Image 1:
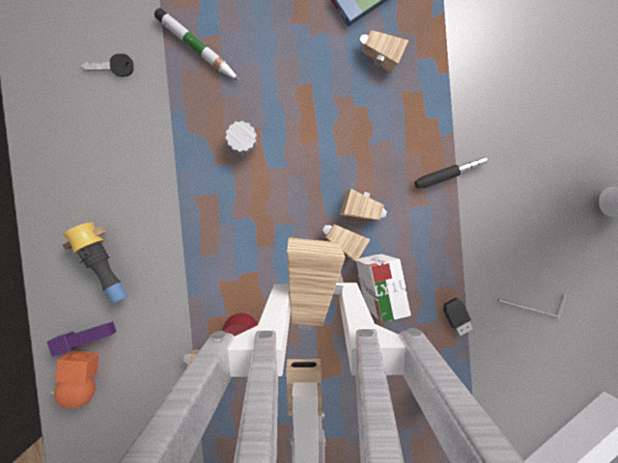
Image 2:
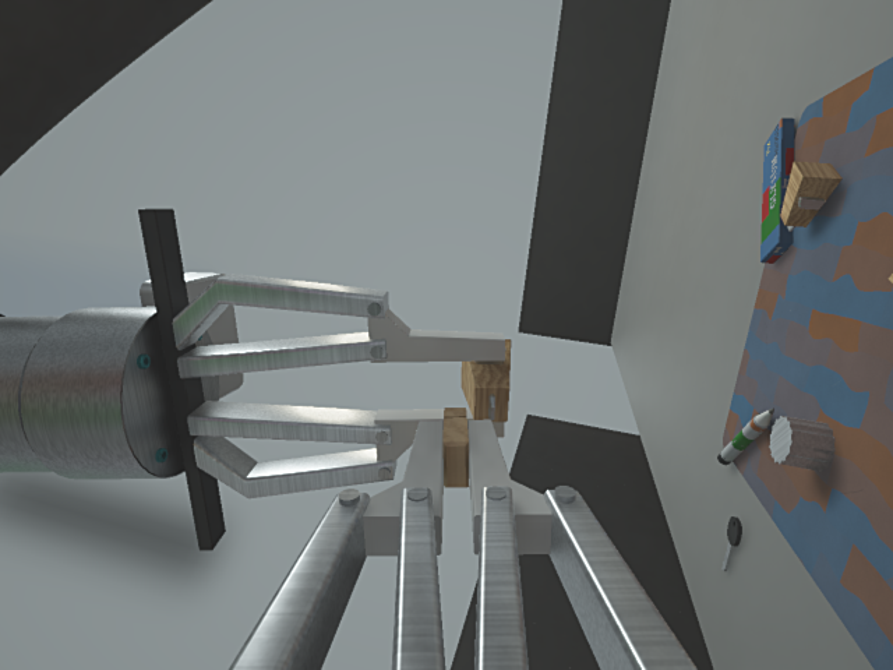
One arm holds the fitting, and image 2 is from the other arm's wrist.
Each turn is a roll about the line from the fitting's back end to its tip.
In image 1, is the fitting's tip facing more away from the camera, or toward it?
Away
